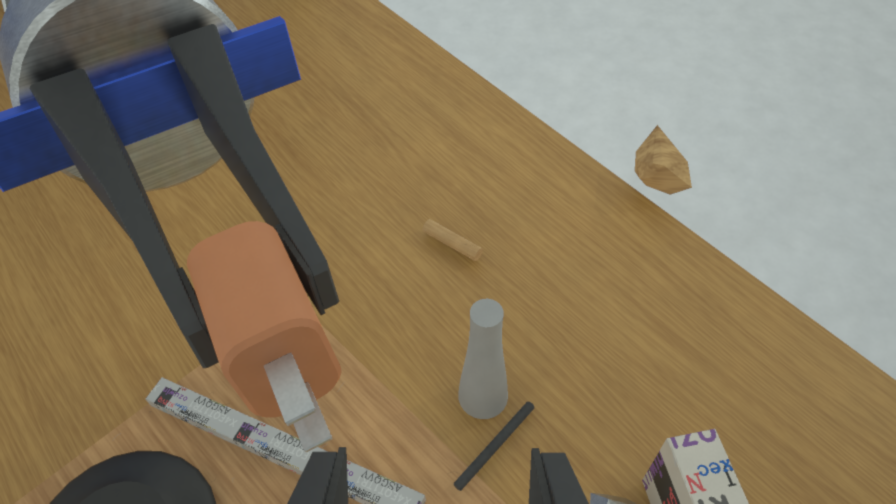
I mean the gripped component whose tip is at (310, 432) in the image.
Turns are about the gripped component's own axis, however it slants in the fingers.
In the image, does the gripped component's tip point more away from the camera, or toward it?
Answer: Toward
